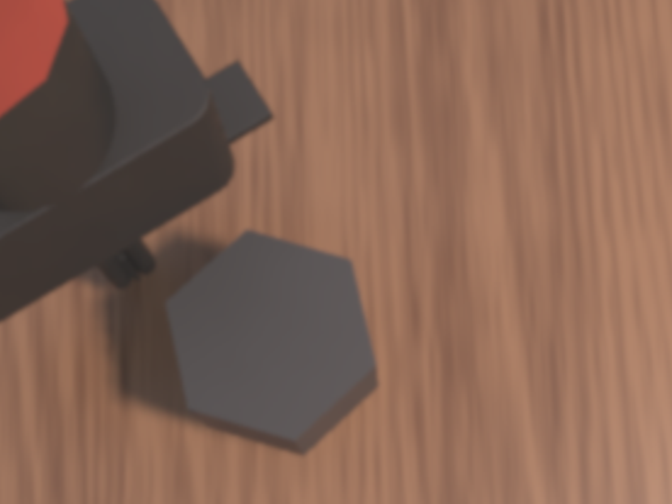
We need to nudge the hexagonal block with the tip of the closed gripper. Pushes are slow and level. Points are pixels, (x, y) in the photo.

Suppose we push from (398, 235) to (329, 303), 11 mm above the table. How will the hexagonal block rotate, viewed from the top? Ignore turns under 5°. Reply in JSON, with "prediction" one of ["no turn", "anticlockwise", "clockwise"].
{"prediction": "no turn"}
